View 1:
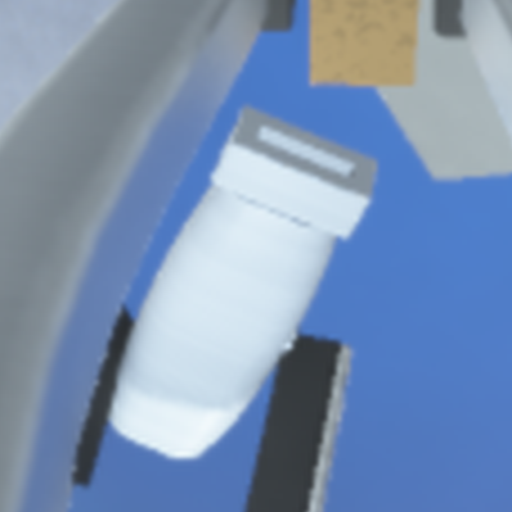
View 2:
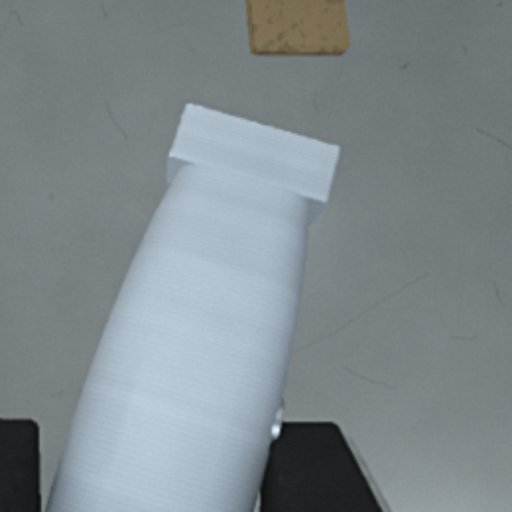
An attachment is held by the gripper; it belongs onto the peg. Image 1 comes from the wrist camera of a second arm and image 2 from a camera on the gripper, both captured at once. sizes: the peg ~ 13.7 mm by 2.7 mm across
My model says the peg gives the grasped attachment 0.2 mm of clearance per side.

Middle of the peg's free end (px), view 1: x=361, y=82
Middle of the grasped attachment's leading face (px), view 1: x=306, y=151
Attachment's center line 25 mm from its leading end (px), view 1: x=246, y=265
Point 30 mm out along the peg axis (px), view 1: x=356, y=238
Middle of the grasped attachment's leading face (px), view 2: x=258, y=138
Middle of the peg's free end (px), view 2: x=300, y=53
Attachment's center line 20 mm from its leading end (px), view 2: x=217, y=276
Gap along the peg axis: 12.6 mm
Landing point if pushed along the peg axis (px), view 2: x=250, y=52
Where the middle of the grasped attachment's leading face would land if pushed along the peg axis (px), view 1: x=306, y=81
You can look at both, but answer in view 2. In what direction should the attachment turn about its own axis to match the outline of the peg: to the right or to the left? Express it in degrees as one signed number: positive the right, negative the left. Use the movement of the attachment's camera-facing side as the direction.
6.9
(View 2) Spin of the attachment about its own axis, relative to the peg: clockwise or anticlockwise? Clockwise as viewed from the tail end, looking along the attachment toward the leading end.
Anticlockwise
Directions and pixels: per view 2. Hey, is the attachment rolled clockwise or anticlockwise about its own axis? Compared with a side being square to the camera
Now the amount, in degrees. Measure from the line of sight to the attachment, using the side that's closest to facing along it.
1.9° clockwise
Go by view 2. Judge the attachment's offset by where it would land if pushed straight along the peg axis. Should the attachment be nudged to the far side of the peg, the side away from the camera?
Yes
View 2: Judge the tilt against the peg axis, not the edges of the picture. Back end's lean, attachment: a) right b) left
b
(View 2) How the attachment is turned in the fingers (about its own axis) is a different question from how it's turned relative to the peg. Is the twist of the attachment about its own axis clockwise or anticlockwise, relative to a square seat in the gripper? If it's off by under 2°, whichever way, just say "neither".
neither
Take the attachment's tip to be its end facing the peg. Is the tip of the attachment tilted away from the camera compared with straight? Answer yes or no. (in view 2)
yes
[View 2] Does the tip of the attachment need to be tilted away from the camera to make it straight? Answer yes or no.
no
